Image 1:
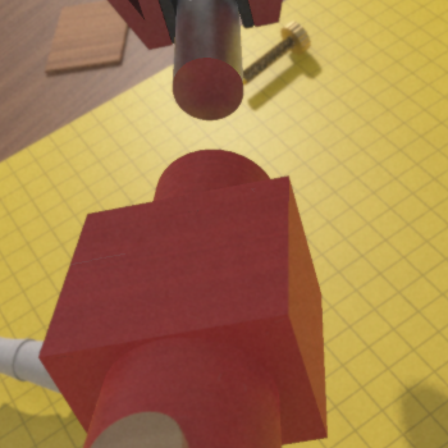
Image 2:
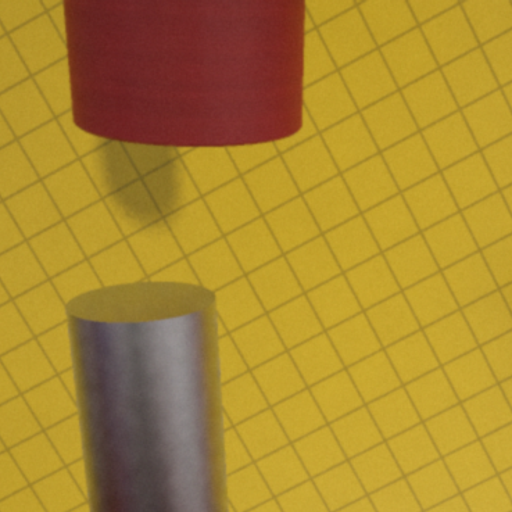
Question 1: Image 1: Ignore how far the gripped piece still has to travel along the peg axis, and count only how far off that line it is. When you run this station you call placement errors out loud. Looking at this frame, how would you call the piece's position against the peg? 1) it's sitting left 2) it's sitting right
2
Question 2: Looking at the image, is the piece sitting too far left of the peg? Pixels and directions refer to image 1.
No
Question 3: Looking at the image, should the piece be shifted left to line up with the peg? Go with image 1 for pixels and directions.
Yes
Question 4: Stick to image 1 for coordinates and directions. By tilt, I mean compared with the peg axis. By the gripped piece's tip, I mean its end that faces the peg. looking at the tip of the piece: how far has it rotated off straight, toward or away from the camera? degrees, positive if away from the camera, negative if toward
+4°
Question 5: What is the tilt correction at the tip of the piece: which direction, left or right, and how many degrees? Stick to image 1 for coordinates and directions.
Left, 5°
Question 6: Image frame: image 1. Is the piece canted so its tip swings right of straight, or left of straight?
Right
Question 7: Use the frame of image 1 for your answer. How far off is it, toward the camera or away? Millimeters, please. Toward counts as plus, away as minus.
-12.5 mm
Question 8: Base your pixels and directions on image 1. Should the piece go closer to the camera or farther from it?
Closer
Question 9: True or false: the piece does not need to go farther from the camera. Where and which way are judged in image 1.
True
